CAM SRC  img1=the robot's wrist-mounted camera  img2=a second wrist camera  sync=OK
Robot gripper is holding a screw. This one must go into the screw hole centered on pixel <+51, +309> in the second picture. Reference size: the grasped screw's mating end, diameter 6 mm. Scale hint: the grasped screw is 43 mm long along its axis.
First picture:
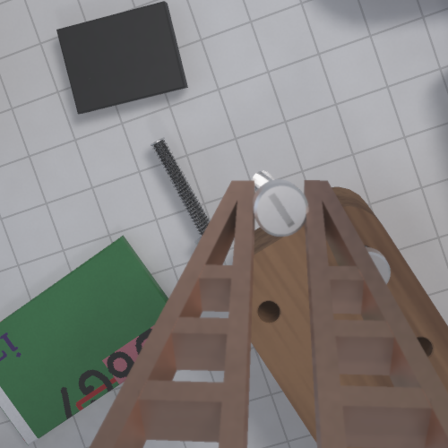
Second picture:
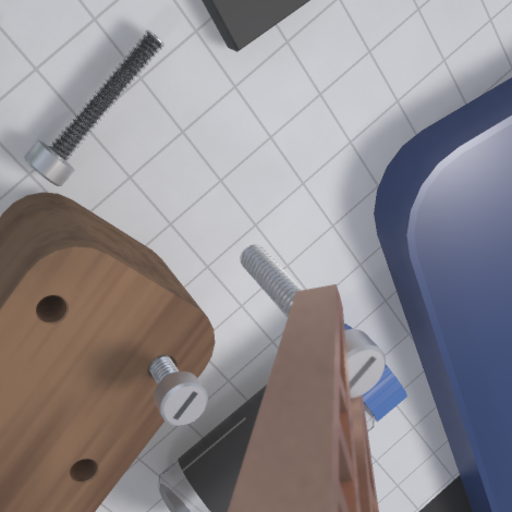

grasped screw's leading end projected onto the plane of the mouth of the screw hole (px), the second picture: (221, 226)
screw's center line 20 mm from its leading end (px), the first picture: (270, 192)
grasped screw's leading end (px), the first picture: (262, 181)
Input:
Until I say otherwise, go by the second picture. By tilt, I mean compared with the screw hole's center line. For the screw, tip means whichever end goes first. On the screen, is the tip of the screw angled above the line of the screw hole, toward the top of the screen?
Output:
Yes
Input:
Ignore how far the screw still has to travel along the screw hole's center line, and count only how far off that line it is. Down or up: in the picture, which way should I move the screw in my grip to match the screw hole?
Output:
down
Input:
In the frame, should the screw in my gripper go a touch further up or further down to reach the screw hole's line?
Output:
down
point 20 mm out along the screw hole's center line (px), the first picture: (267, 337)
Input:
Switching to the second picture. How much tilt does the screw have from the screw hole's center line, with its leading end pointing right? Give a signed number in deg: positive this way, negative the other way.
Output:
-2
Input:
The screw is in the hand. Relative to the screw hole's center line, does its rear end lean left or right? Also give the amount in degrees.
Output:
2° right
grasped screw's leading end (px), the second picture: (251, 256)
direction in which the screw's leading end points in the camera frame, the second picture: [-0.42, -0.48, 0.77]
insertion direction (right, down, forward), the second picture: [-0.39, -0.39, 0.83]
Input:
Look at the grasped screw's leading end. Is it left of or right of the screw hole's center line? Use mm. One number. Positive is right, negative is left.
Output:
+40.5
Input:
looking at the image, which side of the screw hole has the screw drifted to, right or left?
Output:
right
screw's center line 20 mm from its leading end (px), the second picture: (296, 304)
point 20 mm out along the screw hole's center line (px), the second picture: (71, 353)
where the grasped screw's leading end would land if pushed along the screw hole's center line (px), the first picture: (263, 172)
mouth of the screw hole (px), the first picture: (268, 312)
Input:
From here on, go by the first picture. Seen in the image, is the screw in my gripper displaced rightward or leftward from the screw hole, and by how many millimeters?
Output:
Leftward, 1.7 mm
